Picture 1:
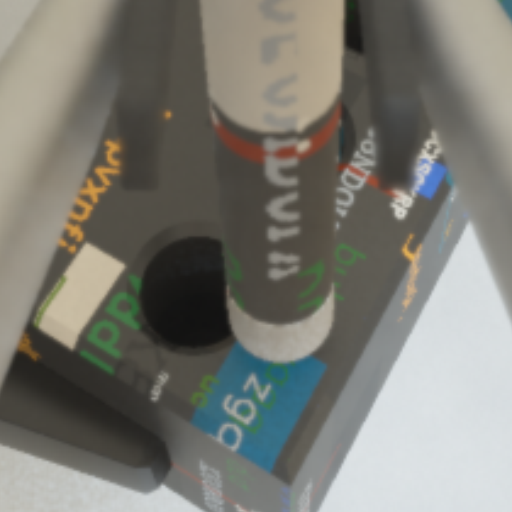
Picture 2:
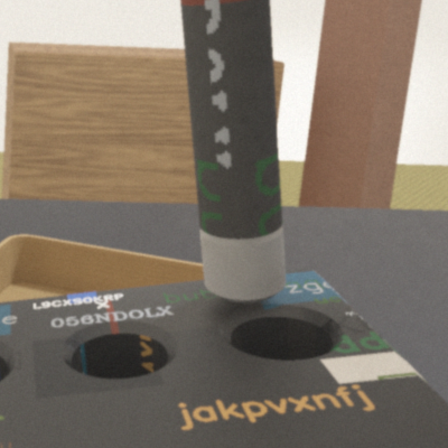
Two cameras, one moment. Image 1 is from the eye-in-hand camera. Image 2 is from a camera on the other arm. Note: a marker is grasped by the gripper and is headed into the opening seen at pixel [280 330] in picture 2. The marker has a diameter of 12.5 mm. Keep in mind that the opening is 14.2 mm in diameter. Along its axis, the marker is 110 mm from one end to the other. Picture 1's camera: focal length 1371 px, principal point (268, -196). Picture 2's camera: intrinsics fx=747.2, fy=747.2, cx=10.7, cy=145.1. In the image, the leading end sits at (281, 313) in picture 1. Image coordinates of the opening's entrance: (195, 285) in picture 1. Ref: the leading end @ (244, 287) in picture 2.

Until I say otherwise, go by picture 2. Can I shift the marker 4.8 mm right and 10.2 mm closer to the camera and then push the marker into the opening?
No. Swing the marker's tail end 2.2° farther from the camera, pivoting on its leading end. Then make that move, and guide it straight in.
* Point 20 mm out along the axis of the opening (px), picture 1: (187, 213)
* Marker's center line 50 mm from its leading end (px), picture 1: (274, 82)
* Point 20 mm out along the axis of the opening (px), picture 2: (275, 200)
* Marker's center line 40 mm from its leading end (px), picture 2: (227, 39)
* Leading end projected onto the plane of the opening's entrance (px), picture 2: (245, 298)
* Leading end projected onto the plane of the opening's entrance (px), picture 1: (281, 320)
